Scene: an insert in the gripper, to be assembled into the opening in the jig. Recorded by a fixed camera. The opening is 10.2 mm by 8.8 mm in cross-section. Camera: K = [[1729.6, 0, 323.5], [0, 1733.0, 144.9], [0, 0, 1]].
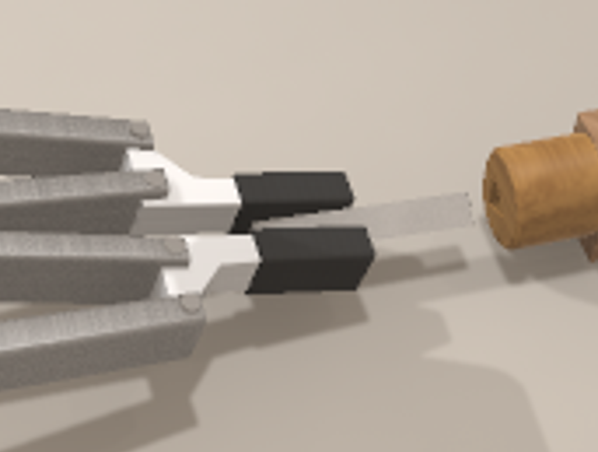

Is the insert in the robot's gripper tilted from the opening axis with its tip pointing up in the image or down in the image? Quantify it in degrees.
down, 2 deg

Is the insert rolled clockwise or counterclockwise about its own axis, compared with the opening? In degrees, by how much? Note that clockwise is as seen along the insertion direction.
Unclear from this view: probably between 31 deg clockwise and 16 deg counterclockwise. A closer look or another angle would help.

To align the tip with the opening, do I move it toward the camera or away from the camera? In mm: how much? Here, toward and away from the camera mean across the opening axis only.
Can't tell exactly from this view: probably between 5 mm toward and 6 mm away. I'd look again from closer, or from another side.

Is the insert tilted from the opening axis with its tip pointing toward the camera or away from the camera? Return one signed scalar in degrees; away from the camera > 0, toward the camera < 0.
+1

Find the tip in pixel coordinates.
[467, 209]

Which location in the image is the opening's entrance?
[494, 198]

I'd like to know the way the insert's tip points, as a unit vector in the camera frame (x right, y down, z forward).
[0.96, -0.13, 0.26]

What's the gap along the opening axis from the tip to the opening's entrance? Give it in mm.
8 mm

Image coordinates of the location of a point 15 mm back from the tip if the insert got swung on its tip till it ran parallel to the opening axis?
[408, 221]

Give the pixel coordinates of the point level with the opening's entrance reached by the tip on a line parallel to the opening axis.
[497, 204]
